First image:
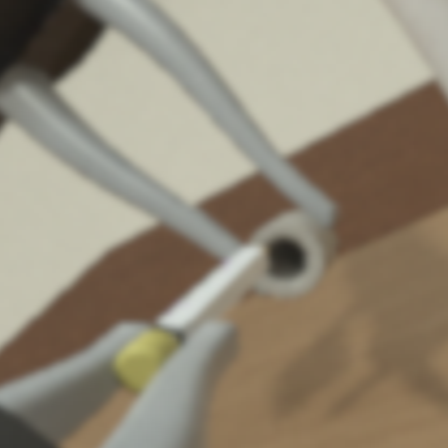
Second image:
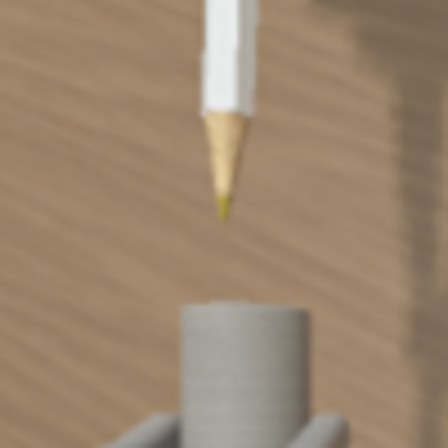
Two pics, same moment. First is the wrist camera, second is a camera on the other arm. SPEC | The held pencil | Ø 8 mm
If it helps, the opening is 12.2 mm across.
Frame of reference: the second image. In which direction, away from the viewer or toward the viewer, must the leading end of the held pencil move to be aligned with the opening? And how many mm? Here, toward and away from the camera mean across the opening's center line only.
4 mm away
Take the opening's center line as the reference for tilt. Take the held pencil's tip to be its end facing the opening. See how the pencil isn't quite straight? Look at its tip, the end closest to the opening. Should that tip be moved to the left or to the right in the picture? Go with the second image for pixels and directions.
Right
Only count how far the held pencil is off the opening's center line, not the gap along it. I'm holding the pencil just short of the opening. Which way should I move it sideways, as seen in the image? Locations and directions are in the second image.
Right.
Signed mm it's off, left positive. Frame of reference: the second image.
4 mm
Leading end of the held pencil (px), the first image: [265, 249]
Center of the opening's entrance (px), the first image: [285, 260]
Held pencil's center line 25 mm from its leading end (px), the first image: [245, 269]
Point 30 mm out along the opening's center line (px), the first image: [263, 279]
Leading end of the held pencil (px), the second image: [224, 221]
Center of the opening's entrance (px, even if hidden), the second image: [247, 308]
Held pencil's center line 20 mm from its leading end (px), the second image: [228, 96]
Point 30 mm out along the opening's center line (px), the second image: [246, 124]
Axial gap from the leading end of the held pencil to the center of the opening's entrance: 13 mm
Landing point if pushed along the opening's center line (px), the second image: [224, 305]
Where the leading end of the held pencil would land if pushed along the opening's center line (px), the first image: [275, 242]
